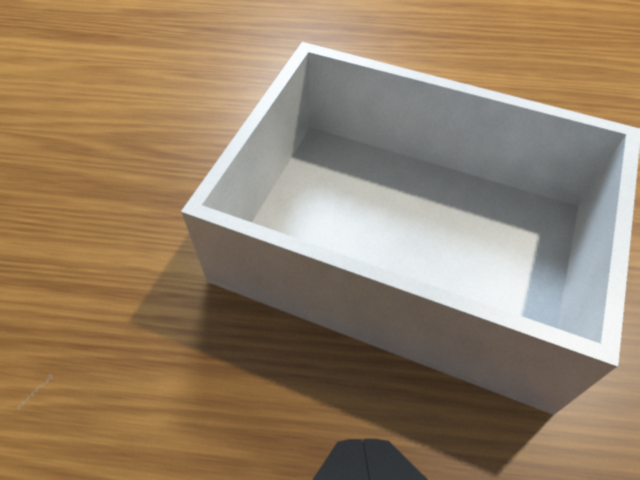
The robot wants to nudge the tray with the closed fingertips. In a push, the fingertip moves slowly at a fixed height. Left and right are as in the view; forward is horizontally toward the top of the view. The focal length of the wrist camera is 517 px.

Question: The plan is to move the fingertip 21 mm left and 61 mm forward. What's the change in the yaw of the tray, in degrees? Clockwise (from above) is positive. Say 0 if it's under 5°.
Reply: 15
